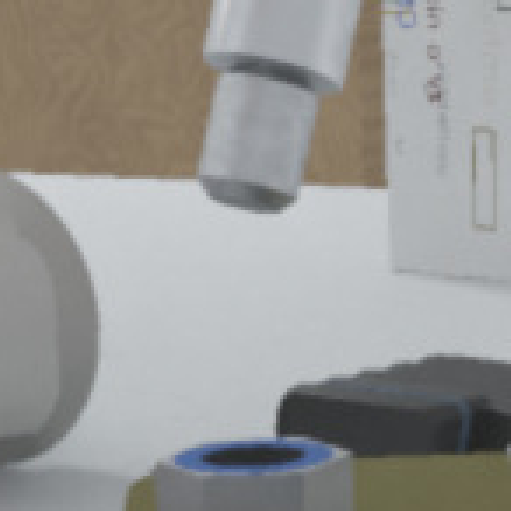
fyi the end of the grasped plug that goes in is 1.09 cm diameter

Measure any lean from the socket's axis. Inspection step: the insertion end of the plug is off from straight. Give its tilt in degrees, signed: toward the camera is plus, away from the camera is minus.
15°
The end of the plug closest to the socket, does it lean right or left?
It leans left.
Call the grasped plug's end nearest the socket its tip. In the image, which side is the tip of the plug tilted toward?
Left
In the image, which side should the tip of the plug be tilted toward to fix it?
Right
